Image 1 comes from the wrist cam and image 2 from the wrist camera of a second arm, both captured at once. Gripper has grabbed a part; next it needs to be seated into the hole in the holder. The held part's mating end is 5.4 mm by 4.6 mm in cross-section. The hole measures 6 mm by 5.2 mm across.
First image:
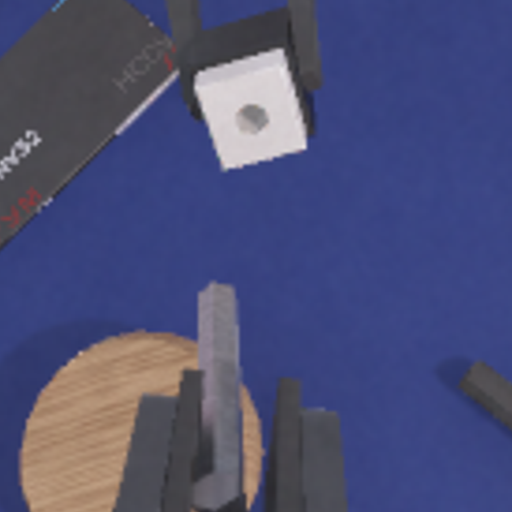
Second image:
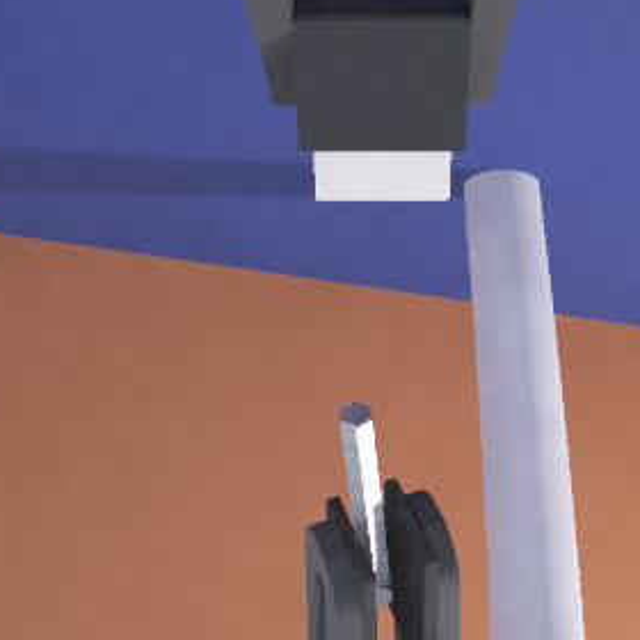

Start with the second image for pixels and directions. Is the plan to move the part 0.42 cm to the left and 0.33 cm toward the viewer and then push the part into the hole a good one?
No. That move goes the wrong way. Tilt the part's back end 4 deg to the left, pivoting on its tip. Twist it 4 deg anticlockwise, as seen from its back end. Shift the part 0.42 cm to the right and 0.33 cm toward the viewer. Then slide it straight in.
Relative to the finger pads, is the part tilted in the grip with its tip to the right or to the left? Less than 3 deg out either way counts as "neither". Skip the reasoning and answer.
left
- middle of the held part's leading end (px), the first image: (218, 296)
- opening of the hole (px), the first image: (251, 120)
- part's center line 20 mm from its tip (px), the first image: (219, 392)
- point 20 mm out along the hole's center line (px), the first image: (247, 176)
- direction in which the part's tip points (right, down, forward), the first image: [0.00, -0.56, 0.83]
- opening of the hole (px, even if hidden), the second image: (382, 163)
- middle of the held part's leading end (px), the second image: (355, 413)
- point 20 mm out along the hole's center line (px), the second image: (383, 291)
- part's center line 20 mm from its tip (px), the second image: (367, 506)
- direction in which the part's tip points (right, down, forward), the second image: [-0.09, -0.88, -0.47]
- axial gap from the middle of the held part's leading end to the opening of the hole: 4.57 cm
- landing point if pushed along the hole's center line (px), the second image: (347, 149)
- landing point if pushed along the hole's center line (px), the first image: (233, 142)
